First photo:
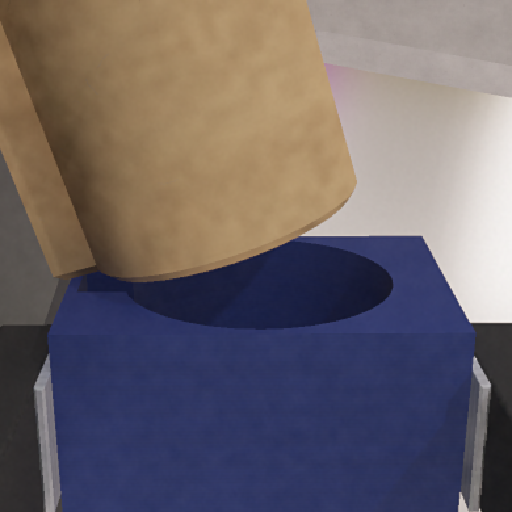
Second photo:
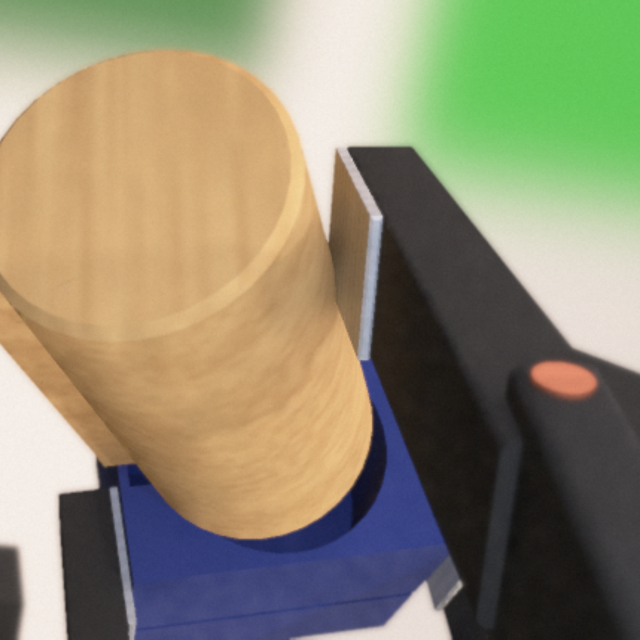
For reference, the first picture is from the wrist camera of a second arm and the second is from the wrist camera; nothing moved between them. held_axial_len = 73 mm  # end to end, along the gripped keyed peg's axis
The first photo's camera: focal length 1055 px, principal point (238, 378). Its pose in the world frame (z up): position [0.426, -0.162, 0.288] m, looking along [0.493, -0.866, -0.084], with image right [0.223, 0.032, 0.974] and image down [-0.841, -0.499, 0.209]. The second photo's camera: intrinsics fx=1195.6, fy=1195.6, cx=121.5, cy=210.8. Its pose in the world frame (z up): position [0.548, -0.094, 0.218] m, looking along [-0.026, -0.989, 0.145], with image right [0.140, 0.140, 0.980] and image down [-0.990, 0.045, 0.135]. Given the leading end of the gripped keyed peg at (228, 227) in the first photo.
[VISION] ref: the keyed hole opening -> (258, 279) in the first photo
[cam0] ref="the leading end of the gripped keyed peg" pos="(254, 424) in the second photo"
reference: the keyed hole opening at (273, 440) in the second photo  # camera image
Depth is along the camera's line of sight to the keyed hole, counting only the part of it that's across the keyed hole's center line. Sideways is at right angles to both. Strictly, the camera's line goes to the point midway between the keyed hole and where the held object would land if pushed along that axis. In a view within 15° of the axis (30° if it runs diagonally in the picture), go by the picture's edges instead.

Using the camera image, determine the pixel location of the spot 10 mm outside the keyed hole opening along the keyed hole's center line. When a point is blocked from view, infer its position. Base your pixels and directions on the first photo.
(258, 208)
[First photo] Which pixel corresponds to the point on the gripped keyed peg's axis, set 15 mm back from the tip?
(191, 120)
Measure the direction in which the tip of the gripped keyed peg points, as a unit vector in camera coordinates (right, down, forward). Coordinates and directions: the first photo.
[0.31, 0.87, 0.38]
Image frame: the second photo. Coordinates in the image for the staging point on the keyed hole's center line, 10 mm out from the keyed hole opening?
(282, 416)
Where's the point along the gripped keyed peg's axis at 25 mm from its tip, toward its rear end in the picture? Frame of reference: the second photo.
(222, 360)
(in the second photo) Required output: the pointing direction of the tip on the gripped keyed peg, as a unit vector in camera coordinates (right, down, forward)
[0.27, 0.50, 0.82]
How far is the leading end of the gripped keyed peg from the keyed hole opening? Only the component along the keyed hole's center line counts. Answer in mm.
7.2 mm
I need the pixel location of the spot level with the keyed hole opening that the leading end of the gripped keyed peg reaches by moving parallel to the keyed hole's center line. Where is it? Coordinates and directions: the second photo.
(248, 442)
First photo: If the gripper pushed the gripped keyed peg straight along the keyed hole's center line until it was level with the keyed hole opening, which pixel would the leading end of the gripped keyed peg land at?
(228, 278)
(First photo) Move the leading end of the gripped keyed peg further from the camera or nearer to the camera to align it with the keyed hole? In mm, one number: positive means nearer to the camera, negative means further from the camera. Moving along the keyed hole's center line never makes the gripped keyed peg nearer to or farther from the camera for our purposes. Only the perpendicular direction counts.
0.2
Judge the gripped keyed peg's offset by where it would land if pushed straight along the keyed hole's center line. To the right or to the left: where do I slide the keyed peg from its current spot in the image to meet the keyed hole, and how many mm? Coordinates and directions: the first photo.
To the right, 4.1 mm
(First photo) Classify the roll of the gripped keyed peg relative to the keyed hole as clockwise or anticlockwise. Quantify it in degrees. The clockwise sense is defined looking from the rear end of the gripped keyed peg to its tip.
8° clockwise
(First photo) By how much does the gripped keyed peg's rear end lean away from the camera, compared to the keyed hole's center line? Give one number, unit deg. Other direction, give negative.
1
